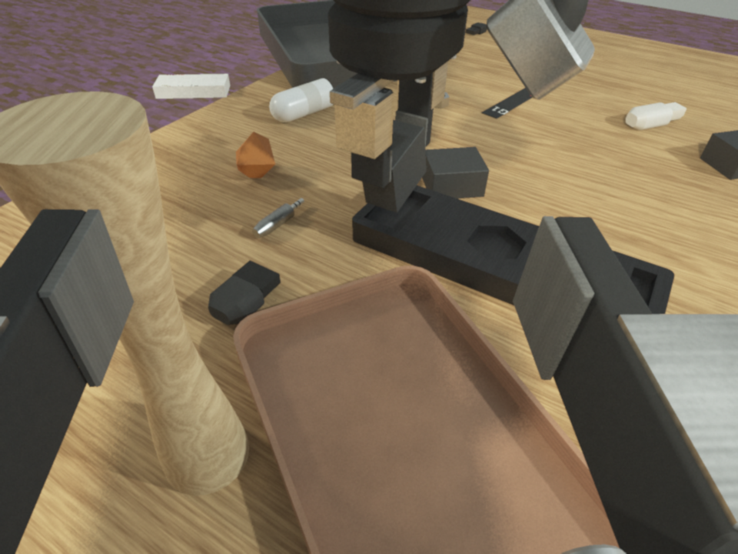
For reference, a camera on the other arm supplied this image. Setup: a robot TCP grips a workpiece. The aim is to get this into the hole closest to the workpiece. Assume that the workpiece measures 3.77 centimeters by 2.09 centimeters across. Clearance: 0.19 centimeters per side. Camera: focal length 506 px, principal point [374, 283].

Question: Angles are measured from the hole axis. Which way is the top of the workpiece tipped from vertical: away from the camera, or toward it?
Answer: toward
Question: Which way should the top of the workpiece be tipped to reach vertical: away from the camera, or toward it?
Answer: away
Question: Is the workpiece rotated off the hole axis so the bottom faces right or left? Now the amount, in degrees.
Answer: right, 7°
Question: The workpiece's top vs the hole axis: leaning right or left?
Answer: left
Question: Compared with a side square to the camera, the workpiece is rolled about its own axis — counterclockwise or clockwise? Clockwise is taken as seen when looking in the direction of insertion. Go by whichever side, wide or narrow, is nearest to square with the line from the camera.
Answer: clockwise
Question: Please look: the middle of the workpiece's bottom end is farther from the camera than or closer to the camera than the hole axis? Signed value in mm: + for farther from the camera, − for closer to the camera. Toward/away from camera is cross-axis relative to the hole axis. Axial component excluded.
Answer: 0.2
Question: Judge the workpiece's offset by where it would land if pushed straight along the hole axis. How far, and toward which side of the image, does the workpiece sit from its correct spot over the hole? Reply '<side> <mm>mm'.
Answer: left 1.6mm
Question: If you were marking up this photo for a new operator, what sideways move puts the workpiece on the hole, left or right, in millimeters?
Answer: Right, 1.6 mm
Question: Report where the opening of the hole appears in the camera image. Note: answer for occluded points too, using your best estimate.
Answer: [398, 206]
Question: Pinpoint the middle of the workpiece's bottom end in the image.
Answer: [396, 187]
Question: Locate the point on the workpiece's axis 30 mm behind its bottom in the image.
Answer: [392, 146]
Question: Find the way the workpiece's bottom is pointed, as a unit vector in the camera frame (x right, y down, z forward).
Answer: [0.11, 0.59, 0.80]
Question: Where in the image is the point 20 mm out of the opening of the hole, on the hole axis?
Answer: [399, 178]
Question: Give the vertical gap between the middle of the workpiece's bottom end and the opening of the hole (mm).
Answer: 13.8 mm
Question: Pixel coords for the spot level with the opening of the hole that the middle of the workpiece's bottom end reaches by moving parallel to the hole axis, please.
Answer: [395, 206]
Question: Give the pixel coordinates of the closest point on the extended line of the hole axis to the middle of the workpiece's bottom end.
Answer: [399, 187]
